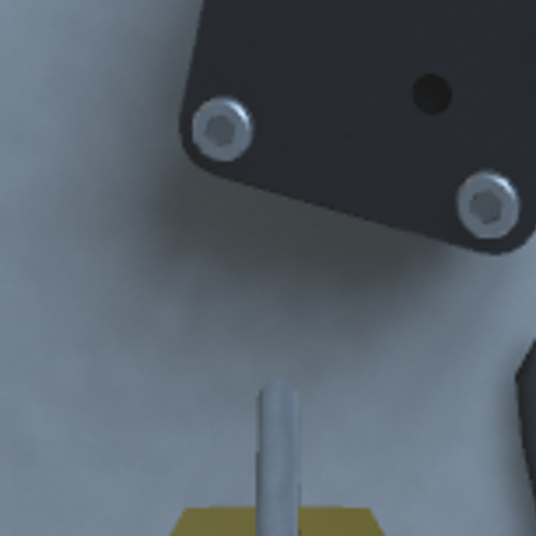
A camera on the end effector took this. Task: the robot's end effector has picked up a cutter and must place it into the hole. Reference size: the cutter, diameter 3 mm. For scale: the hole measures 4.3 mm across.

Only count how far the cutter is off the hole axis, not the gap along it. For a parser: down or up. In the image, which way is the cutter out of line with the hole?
down

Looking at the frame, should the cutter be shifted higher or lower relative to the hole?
Higher

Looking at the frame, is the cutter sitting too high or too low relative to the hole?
Too low

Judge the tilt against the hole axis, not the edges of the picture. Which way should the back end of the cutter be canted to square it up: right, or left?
It should be canted left.

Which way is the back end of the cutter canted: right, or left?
It's canted right.

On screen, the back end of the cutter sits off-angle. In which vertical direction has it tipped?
Down
